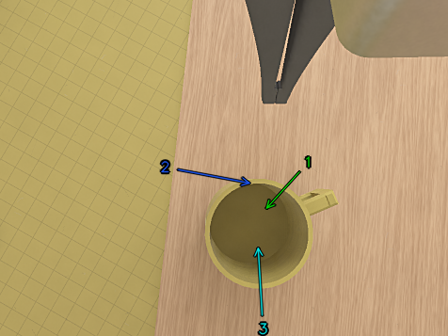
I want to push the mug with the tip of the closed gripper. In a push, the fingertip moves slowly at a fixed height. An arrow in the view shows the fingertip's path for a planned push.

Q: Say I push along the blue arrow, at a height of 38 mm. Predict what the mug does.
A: It slides, and turns clockwise by about 15° (seen from above).
